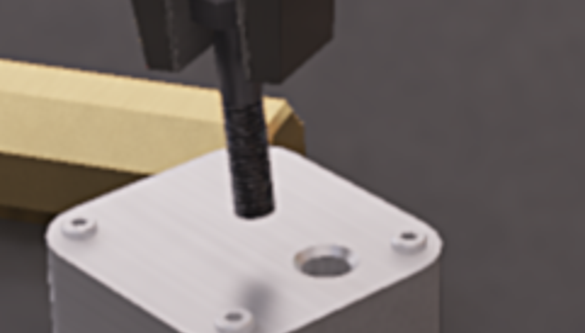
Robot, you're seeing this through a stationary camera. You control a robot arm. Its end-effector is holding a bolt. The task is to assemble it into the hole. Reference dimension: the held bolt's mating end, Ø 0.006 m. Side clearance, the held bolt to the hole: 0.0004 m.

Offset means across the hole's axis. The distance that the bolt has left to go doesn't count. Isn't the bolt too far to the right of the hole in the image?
No
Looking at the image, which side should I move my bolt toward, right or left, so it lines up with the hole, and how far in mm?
Right, 9 mm
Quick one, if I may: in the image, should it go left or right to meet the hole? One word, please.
right
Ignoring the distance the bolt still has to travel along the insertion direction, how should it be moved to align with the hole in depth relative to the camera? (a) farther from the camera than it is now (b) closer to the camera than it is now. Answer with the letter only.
b
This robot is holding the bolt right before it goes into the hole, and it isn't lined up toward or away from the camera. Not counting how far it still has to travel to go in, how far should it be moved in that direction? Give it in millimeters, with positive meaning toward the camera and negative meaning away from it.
+3 mm
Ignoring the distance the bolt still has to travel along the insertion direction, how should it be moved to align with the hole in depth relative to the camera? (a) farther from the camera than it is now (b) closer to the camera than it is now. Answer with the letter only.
b
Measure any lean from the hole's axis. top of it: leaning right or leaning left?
left
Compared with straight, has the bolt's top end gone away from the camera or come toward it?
Away
